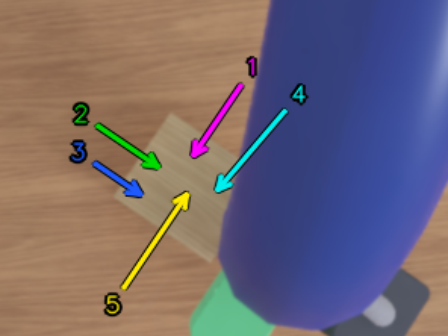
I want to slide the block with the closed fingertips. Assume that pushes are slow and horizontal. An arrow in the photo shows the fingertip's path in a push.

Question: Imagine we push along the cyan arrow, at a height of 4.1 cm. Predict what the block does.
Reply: It slides, and turns clockwise by about 15° (seen from above).
